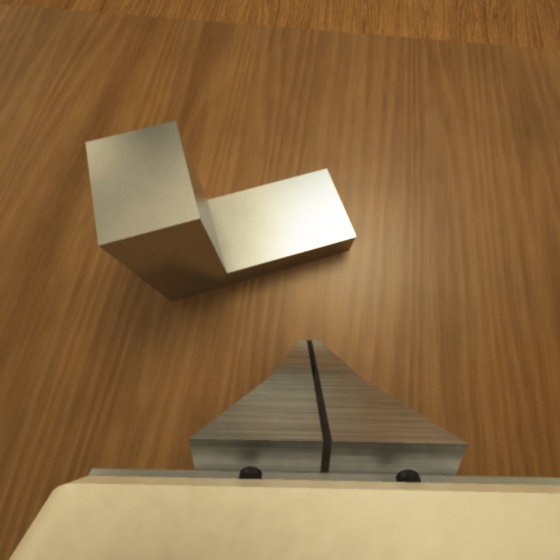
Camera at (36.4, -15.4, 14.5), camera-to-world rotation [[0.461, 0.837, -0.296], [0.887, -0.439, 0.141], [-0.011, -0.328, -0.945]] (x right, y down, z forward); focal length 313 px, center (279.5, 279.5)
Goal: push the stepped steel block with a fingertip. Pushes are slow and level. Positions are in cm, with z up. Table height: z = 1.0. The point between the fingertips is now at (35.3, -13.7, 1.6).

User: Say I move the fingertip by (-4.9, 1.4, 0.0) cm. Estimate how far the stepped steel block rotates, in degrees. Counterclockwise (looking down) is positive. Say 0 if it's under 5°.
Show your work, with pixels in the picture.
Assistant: The push goes from (308, 344) to (284, 233).
In the picture, it goes mostly up.
The center of mass is at (213, 226). Projected to the push's height, it's at (221, 243).
The push's line passes right of the center of mass.
Pushing up, right of the center of mass, turns it counterclockwise.
Answer: 21
